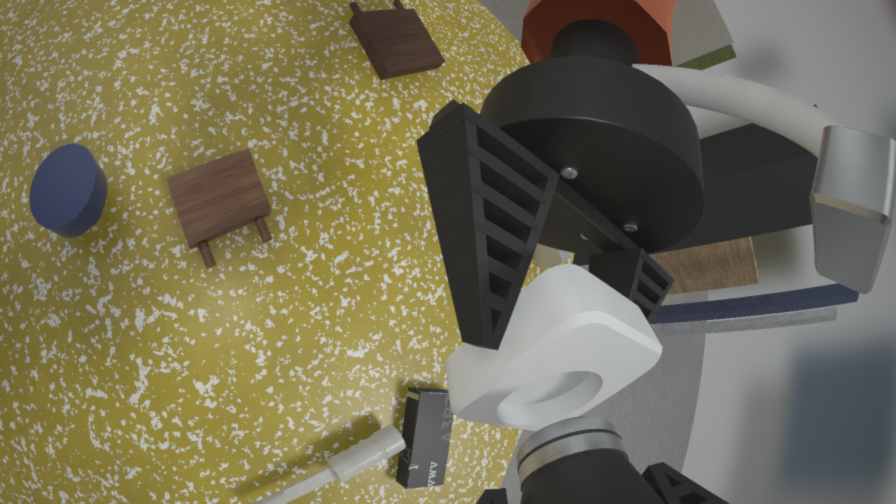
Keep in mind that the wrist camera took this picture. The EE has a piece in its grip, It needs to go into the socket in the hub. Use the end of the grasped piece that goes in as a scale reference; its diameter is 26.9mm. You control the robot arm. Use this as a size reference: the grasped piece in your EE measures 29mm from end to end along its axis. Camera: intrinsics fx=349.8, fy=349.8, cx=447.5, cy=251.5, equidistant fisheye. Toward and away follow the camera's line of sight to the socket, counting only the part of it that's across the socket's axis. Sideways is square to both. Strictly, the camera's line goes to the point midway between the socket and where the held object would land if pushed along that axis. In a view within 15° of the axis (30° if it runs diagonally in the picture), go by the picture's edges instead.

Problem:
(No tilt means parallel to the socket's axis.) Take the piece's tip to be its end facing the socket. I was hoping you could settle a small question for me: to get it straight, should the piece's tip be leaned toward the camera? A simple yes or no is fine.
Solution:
Yes

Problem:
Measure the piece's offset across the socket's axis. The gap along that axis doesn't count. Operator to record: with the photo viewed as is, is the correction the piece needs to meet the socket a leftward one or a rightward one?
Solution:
Leftward

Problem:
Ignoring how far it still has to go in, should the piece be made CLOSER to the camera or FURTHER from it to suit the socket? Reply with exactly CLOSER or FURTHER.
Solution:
CLOSER

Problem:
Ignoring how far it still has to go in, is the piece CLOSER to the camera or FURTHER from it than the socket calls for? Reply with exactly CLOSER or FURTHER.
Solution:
FURTHER

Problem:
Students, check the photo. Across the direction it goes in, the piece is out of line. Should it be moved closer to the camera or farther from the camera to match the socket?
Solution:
Closer
